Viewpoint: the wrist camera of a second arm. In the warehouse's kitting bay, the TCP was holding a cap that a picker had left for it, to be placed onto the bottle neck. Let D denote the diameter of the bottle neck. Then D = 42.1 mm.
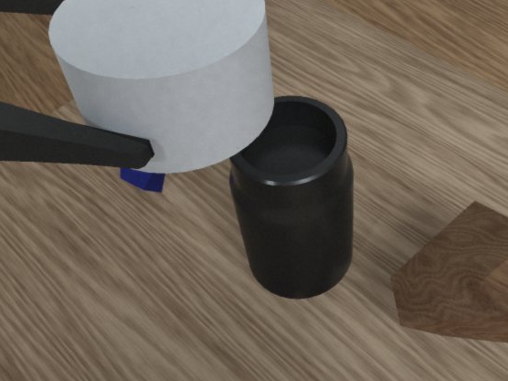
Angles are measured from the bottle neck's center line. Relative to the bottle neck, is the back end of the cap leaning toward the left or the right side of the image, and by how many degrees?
Toward the right side, 2 degrees
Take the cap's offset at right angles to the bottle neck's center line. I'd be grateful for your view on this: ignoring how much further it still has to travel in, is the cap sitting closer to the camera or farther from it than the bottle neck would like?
closer
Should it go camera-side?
No.
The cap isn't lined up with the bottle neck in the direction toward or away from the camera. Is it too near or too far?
Too near
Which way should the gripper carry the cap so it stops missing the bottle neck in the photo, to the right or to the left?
It should carry it to the right.
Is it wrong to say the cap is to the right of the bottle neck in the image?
Yes
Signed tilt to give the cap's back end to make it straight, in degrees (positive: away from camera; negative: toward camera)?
-2°
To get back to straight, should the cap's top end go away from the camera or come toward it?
Toward
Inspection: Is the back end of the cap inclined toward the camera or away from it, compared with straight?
The back end is inclined 2° away from the camera.
